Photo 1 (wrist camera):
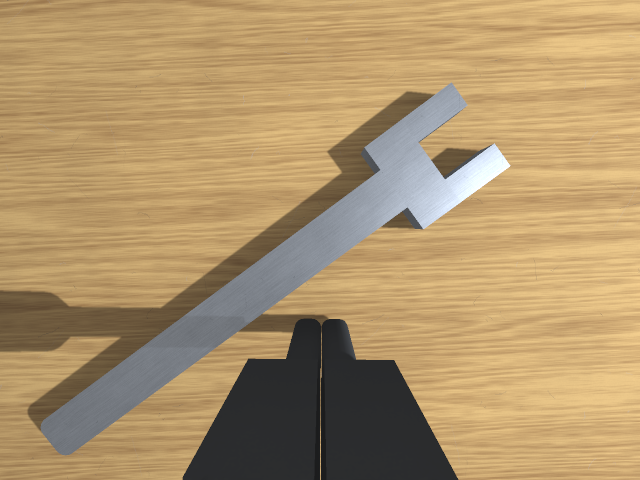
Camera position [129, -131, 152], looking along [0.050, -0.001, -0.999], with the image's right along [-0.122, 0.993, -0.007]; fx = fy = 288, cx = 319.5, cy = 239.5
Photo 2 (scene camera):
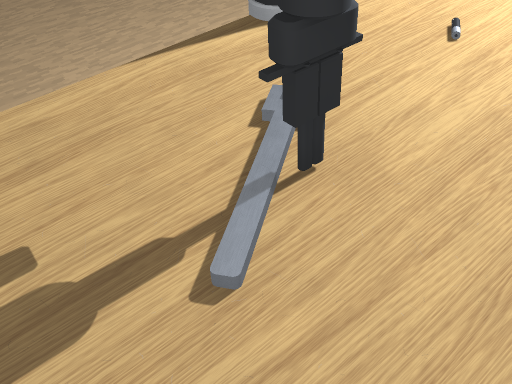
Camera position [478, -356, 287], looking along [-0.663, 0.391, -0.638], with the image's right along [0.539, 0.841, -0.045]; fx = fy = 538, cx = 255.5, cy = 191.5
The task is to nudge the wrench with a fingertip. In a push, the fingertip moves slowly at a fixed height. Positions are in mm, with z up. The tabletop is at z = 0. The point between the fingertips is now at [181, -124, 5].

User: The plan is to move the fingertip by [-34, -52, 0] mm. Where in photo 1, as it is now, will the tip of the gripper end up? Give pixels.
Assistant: [229, 250]

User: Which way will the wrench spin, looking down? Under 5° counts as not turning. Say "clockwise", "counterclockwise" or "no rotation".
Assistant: clockwise

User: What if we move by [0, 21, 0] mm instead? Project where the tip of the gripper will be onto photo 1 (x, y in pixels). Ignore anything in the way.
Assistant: [362, 332]

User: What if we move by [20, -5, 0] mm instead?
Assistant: [307, 363]
